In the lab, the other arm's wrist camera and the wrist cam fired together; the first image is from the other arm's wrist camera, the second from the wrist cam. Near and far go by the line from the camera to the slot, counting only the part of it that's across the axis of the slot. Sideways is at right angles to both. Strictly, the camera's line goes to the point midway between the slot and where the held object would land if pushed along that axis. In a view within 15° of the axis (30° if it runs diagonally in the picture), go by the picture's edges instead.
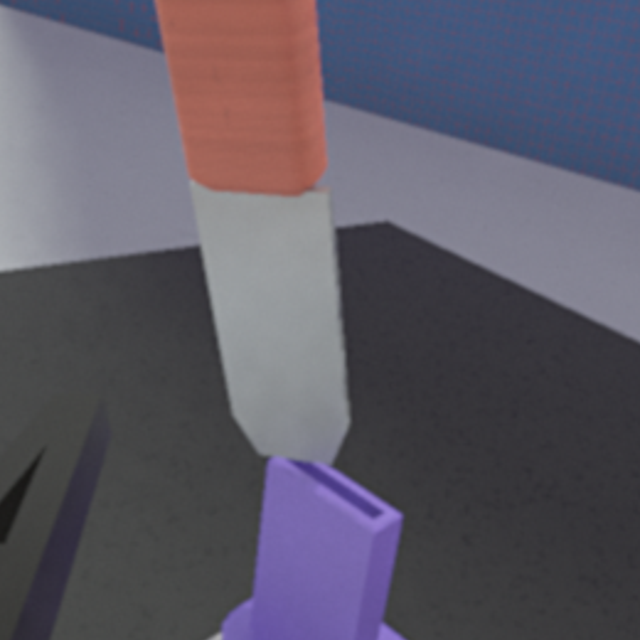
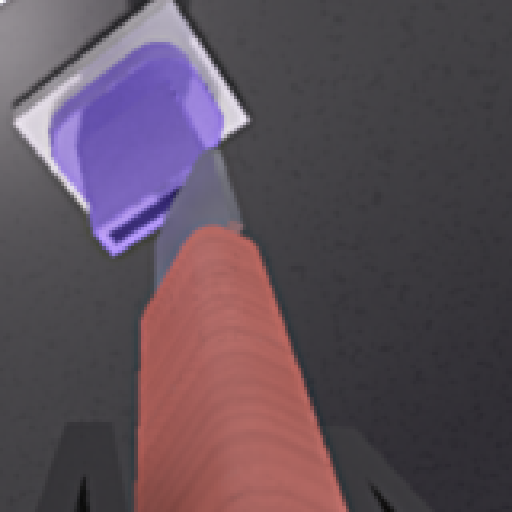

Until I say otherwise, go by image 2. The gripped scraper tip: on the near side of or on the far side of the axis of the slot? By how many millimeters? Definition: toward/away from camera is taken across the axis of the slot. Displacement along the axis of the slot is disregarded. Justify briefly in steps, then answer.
Image 2: leading end at [184, 185], slot at [156, 210]
Image 1: leading end at [295, 457], slot at [333, 485]
Let g be the gap along the axis, d the offset away from image 2's camera, and s the offset to the right in image 2
s ≈ 5.5 mm
In image 2 it looks -2.1 mm out along the axis: 0.51 g + 0.86 d - 0.03 s = -2.1
In image 1 it looks 3.1 mm out along the axis: 0.82 g + 0.35 d + 0.46 s = 3.1
Solving: g = 2.2 mm, d = -3.6 mm
Final answer: 3.6 mm to the near side

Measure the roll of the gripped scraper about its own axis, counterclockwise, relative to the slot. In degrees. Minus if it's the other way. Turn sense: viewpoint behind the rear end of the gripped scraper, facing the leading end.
29

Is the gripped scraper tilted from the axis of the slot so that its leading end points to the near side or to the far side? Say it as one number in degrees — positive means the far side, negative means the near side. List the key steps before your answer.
Leading end at [184, 185]
50 mm back along its center line: [200, 303]
If it were straight, that would be at [265, 387]
The difference has a component of 89.0 px to the near side
At about 6.68 px/mm, that's 89.0 / 6.68 = 13.3 mm
Its rear end leans asin(13.3 / 50) = 15° that way, so its leading end points to the far side
Final answer: 15

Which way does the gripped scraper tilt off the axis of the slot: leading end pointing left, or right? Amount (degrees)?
4 degrees right
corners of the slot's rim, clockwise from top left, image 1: [284, 459], [298, 453], [386, 512], [373, 520]
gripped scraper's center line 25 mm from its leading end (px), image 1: [277, 323]
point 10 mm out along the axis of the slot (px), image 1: [342, 427]
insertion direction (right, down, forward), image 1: [-0.13, 0.89, 0.43]
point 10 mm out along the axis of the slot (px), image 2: [167, 240]
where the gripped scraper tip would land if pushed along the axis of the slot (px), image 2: [182, 179]
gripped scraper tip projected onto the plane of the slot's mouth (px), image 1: [294, 470]
